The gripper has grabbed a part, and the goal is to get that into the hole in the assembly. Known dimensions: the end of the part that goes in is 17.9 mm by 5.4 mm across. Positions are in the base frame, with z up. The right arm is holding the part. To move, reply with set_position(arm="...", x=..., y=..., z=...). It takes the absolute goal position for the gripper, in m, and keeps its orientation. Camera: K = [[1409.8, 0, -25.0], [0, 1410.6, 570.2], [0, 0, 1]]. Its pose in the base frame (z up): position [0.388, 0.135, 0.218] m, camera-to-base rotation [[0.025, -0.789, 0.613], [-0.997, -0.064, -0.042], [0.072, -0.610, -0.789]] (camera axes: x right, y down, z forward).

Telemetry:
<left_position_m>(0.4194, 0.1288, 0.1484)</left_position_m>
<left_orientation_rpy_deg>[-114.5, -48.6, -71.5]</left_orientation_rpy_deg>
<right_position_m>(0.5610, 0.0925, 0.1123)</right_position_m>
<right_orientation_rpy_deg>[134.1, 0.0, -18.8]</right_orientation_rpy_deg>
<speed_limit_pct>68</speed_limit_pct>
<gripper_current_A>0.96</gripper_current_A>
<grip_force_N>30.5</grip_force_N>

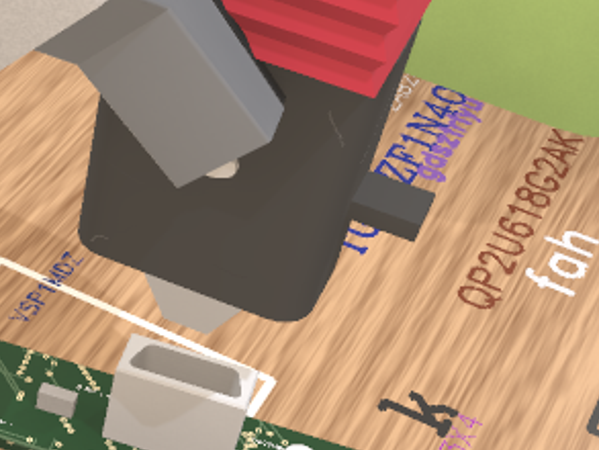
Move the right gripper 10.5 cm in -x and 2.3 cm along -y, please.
set_position(arm="right", x=0.4560, y=0.0695, z=0.1123)
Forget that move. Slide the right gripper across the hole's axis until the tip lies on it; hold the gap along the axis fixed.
set_position(arm="right", x=0.5604, y=0.0905, z=0.1123)
